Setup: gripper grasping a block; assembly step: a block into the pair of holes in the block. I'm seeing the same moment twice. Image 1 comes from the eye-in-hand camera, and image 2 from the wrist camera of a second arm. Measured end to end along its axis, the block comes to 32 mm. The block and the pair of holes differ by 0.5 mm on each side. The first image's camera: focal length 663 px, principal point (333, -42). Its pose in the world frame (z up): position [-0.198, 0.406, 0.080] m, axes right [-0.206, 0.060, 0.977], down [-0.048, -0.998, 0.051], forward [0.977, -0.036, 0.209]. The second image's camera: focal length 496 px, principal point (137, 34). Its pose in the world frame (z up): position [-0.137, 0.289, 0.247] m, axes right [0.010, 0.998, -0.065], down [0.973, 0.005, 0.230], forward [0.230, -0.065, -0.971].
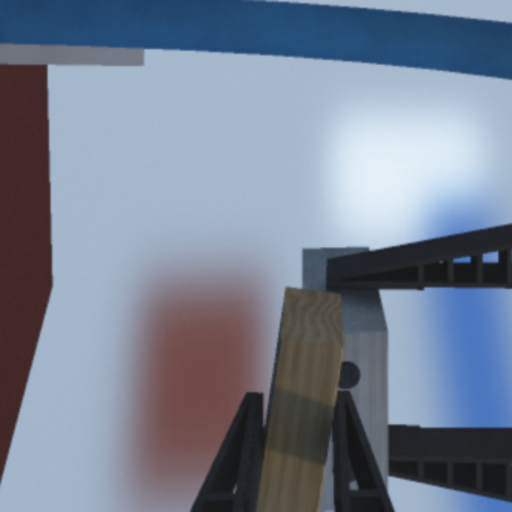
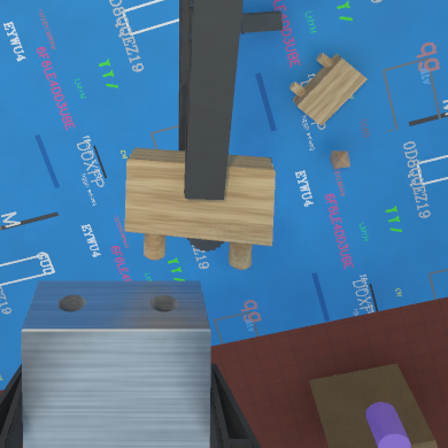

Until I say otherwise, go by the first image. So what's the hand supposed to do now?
Roll the block 9 degrees anticlockwise, as seen from its rear end. Shift the block 11 mm to the right and 24 mm away from the viewer. Then slide it straight in.
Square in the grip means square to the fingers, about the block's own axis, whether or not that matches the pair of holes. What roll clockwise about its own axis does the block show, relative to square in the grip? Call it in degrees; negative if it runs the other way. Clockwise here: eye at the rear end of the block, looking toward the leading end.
9
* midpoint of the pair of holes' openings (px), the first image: (346, 422)
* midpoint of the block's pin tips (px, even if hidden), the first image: (301, 352)
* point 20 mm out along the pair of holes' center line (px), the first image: (352, 483)
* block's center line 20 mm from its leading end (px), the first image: (298, 405)
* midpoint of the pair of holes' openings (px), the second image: (117, 303)
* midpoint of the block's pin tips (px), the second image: (196, 260)
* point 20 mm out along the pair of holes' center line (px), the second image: (117, 235)
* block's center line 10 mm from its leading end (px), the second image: (197, 228)
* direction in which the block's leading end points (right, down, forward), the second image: [-0.03, 1.00, 0.04]
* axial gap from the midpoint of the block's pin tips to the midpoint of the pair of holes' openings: 6 mm
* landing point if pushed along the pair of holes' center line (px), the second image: (196, 279)
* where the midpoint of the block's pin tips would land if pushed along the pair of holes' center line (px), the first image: (301, 338)
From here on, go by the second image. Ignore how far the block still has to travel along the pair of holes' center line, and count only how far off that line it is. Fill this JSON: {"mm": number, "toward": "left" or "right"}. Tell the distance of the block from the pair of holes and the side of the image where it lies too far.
{"mm": 23, "toward": "right"}
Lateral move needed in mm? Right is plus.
-23 mm
